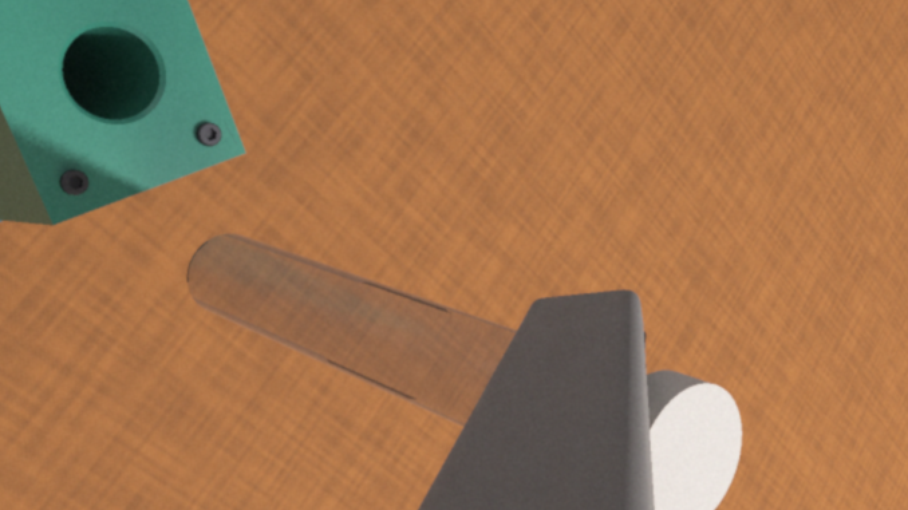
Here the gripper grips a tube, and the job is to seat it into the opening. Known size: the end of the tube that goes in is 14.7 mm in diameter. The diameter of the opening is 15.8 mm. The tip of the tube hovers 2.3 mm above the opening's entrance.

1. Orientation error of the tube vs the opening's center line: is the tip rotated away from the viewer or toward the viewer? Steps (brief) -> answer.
Tip at (224, 272)
50 mm back along its center line: (378, 334)
If it were straight, that would be at (371, 293)
The difference has a component of 9.0 px away from the viewer
At about 5.92 px/mm, that's 9.0 / 5.92 = 1.5 mm
Its tail end leans asin(1.5 / 50) = 2° that way, so its tip points toward the viewer
Answer: toward
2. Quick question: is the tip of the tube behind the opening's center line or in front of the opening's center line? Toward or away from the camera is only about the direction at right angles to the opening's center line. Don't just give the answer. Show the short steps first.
Tip at (224, 272), opening at (113, 73)
Gap along the axis ≈ 2.3 mm
Pushed straight in, it lands at (219, 271)
Its miss has a component of 102.2 px away from the viewer
Scale that way ≈ 5.8 px/mm
Offset = 102.2 / 5.8 = 17.6 mm
Answer: behind
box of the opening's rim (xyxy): [63, 26, 161, 119]
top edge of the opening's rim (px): (113, 26)
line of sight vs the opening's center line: 20°
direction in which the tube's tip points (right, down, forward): [-0.73, -0.17, 0.66]
